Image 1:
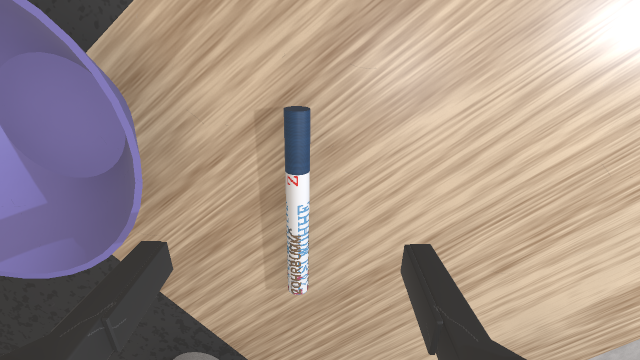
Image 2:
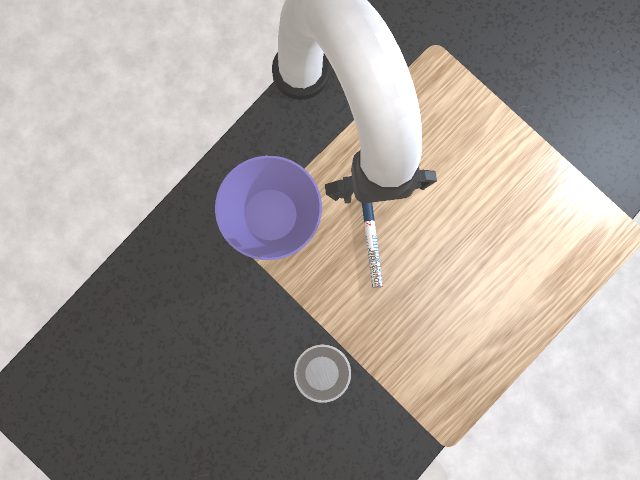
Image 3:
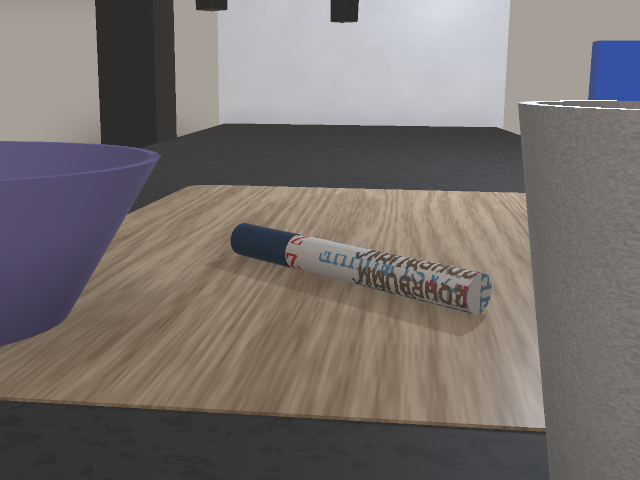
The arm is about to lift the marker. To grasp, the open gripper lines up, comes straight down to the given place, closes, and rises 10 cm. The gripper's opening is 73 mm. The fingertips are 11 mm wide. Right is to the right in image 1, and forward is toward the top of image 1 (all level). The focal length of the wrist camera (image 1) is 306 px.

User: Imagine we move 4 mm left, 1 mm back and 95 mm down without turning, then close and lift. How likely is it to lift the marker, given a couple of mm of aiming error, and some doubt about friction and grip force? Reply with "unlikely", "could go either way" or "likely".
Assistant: unlikely
